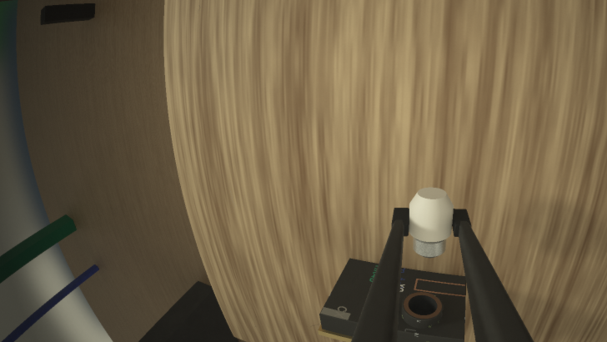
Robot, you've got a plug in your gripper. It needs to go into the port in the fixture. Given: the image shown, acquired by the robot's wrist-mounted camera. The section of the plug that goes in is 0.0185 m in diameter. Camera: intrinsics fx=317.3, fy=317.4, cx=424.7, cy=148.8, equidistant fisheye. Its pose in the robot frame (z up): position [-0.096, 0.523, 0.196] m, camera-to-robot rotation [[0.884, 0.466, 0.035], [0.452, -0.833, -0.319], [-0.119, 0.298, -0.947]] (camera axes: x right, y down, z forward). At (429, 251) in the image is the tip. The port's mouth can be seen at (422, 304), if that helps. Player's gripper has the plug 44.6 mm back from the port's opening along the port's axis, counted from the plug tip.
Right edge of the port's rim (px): (437, 306)
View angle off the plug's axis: 55.5 degrees
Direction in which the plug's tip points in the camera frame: [-0.03, 0.96, 0.28]
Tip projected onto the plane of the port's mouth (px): (422, 304)

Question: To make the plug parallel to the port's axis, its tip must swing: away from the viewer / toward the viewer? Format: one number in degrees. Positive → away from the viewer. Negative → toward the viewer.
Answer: 1.7

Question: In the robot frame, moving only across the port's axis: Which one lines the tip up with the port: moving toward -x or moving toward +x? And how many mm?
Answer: +x, 0.1 mm

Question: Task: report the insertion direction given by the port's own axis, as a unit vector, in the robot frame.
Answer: [0.37, -0.93, 0.00]

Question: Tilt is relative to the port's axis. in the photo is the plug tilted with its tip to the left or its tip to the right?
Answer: right

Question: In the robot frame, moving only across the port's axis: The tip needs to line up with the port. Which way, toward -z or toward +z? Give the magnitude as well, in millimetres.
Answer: 0.0 mm

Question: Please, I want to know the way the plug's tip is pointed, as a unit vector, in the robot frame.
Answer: [0.43, -0.90, 0.03]
